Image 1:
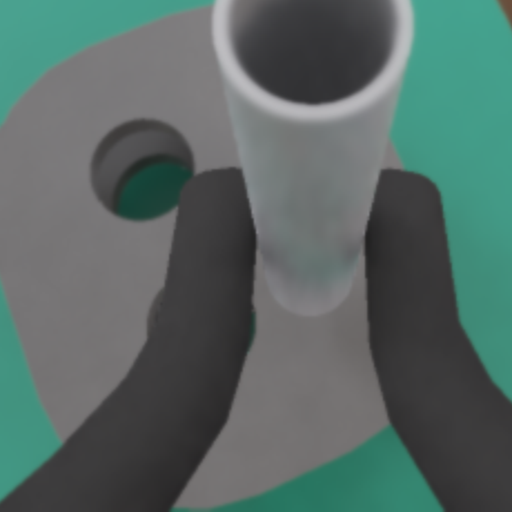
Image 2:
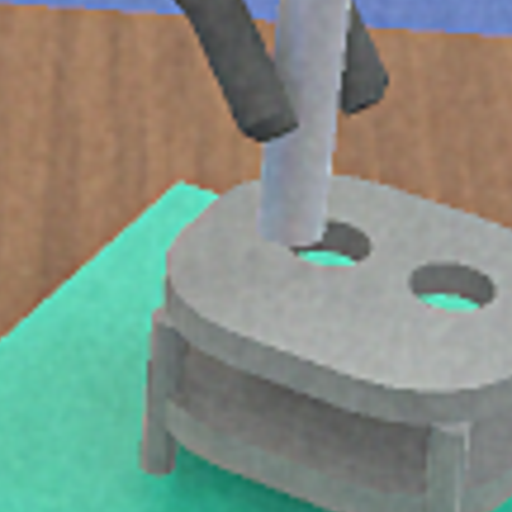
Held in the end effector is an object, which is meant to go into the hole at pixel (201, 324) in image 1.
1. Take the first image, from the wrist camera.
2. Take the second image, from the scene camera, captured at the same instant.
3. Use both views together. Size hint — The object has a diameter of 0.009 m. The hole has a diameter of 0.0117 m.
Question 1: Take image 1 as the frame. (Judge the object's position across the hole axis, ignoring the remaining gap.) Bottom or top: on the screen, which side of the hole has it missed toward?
top
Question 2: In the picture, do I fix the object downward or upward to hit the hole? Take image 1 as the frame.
Fix it downward in the picture.
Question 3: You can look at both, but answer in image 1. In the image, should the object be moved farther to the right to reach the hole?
No
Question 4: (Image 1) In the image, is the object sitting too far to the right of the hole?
Yes
